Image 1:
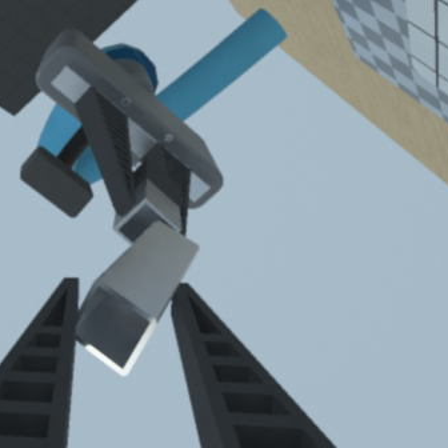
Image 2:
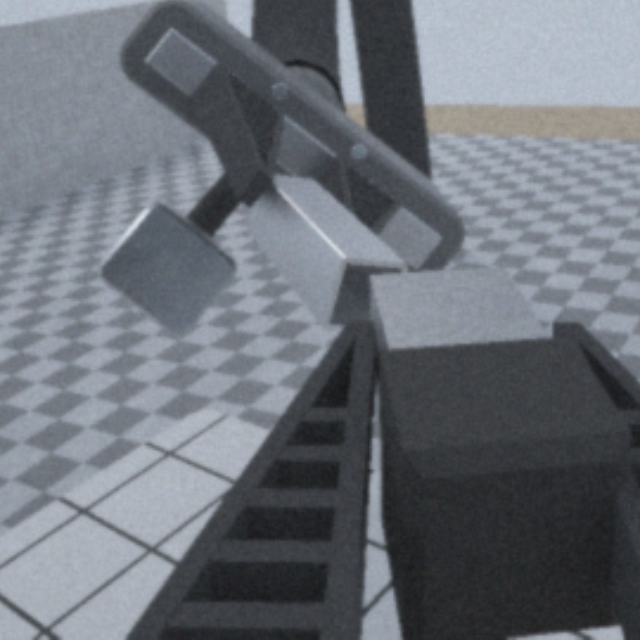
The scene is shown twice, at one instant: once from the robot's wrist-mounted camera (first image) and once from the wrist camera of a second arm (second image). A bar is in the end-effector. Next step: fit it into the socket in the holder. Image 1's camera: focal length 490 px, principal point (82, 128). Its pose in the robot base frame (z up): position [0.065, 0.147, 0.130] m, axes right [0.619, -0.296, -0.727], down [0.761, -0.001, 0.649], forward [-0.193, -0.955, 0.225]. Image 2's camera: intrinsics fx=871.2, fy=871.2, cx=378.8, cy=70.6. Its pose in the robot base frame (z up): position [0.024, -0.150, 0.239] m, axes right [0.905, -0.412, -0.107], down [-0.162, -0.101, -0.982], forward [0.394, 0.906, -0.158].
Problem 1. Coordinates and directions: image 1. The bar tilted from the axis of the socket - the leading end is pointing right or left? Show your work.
Leading end at (166, 253)
30 mm back along its center line: (138, 291)
If it were straight, that would be at (170, 317)
The difference has a component of 31.8 px left
At about 4.19 px/mm, that's 31.8 / 4.19 = 7.6 mm
Its tail end leans asin(7.6 / 30) = 15° that way, so its leading end points right
So: Right
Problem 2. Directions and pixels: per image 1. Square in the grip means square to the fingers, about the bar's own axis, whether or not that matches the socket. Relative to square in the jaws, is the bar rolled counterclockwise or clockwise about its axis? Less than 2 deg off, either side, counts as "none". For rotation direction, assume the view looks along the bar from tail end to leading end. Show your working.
Across its leading end, its midline runs from (145, 239) to (189, 267)
Square in the fingers, that would run from (142, 249) to (192, 257)
So it's rolled about 25° clockwise
So: Clockwise
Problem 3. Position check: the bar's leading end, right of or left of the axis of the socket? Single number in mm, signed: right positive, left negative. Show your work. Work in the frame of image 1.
Leading end at (166, 253), socket at (146, 230)
Gap along the axis ≈ 43.3 mm
Pushed straight in, it lands at (164, 194)
Its miss has a component of 17.4 px right
Scale that way ≈ 2.6 px/mm
Offset = 17.4 / 2.6 = 6.7 mm
So: 6.7
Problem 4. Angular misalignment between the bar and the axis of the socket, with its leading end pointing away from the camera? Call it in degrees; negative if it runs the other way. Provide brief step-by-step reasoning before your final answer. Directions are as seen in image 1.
Leading end at (166, 253)
30 mm back along its center line: (138, 291)
If it were straight, that would be at (170, 317)
The difference has a component of 21.0 px closer to the camera
At about 3.58 px/mm, that's 21.0 / 3.58 = 5.9 mm
Its tail end leans asin(5.9 / 30) = 11° that way, so its leading end points farther from the camera
So: 11
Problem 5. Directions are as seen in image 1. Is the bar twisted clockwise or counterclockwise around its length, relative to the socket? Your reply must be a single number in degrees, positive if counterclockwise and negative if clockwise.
17
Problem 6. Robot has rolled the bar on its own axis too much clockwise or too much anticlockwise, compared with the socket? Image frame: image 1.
anticlockwise
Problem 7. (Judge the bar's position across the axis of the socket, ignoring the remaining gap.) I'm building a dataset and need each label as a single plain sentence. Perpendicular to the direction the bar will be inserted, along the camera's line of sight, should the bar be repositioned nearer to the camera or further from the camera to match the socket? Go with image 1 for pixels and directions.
It should be repositioned further from the camera.
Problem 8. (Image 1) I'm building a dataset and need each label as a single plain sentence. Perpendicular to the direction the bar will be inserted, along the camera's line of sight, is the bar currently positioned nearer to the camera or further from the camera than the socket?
It is positioned nearer to the camera.
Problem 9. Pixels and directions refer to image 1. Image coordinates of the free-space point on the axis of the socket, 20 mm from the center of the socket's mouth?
(146, 256)
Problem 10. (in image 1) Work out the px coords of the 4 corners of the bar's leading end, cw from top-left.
(156, 218), (201, 246), (177, 287), (134, 259)
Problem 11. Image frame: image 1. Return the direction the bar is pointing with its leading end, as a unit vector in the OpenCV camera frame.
[0.39, -0.07, 0.92]
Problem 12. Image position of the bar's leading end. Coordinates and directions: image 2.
(366, 296)
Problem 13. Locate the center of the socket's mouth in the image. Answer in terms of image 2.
(437, 332)
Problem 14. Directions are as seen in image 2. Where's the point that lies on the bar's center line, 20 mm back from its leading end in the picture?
(327, 254)
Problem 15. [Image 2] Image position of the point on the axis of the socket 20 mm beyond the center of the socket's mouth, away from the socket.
(415, 271)
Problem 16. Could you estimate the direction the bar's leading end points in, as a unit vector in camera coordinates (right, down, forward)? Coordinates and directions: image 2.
[0.43, 0.22, -0.88]
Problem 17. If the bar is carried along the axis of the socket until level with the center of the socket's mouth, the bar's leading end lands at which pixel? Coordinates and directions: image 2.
(398, 432)
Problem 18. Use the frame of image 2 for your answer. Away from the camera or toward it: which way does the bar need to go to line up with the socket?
toward
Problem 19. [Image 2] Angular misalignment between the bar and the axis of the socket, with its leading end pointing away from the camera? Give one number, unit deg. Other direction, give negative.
7
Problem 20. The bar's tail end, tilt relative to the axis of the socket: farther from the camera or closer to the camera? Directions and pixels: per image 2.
Closer
